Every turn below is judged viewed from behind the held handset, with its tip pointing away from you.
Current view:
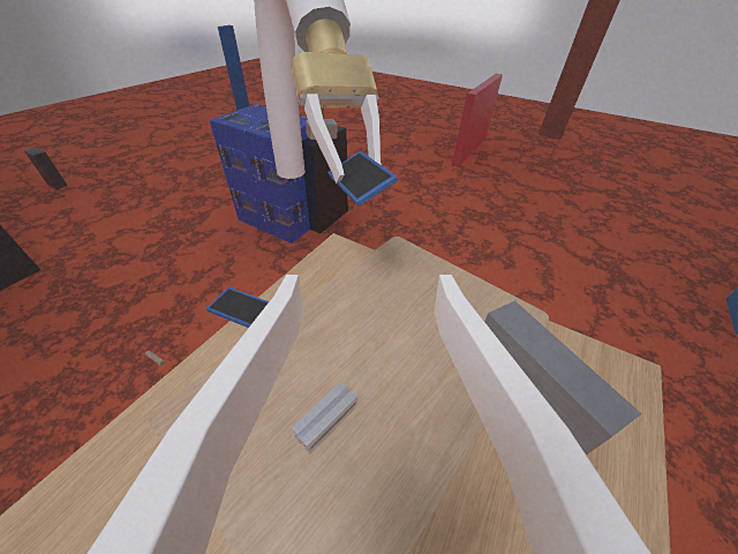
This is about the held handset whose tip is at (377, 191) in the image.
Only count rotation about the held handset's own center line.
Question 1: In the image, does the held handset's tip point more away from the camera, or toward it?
Toward
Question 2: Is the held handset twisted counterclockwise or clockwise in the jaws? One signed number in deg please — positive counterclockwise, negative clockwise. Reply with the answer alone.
-28
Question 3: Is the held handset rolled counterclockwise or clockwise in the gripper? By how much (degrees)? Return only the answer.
Clockwise, 28 degrees
